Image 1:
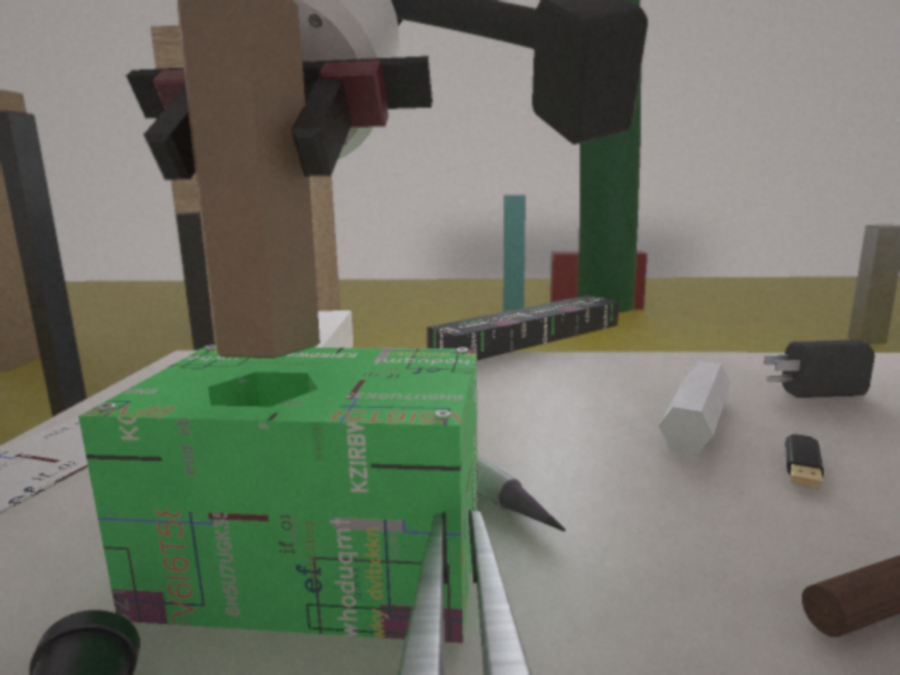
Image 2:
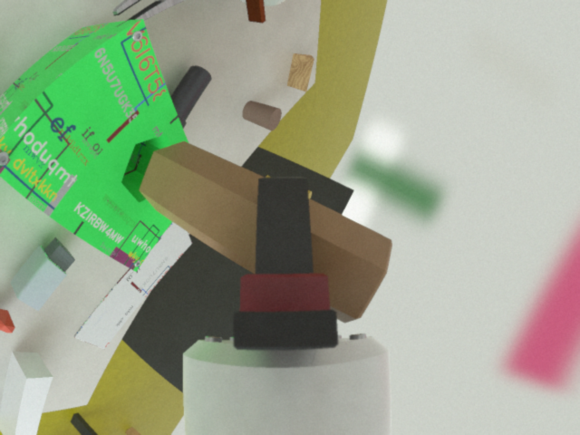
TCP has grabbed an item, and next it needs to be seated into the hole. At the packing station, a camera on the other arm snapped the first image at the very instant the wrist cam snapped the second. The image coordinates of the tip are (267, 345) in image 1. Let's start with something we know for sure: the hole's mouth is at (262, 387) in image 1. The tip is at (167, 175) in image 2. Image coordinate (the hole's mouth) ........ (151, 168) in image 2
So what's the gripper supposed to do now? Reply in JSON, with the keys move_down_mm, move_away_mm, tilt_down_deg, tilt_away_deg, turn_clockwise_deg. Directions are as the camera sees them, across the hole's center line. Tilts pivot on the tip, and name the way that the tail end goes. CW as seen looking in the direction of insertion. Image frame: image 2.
{"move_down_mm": 1.4, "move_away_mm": 3.1, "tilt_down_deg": 0, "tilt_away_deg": 1, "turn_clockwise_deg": 0}
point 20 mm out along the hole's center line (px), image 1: (256, 331)
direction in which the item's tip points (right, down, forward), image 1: [0.01, 0.97, 0.26]
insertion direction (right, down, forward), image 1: [0.02, 0.97, 0.26]
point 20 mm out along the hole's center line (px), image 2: (175, 183)
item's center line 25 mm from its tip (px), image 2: (204, 195)
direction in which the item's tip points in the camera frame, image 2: [-0.87, -0.44, 0.23]
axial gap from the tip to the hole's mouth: 15.2 mm
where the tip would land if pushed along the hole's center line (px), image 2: (149, 164)
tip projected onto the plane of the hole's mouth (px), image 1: (271, 388)
